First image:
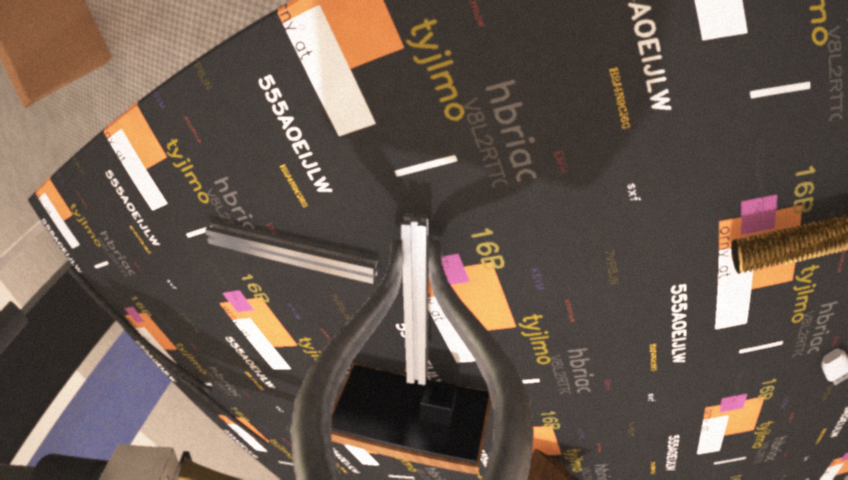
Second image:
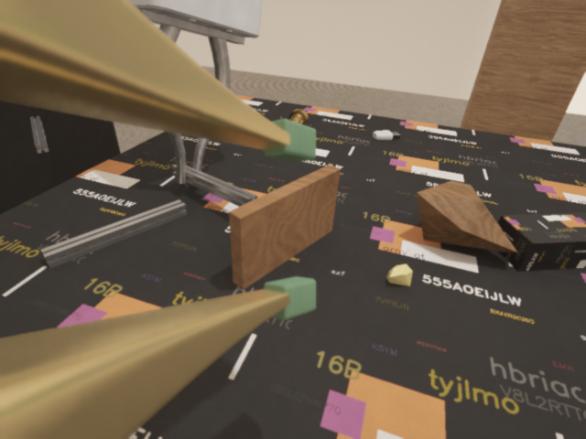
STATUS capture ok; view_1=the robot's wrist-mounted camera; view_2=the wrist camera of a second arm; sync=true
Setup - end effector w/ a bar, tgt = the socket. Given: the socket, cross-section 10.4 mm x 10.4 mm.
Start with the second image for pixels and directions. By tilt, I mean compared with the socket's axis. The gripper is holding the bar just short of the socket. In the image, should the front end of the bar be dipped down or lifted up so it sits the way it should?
down
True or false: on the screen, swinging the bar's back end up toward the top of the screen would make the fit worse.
False
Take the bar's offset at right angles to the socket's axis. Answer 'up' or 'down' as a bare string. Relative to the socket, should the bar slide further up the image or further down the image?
up
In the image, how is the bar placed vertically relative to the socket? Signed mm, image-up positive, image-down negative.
-10 mm
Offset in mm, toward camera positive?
8 mm
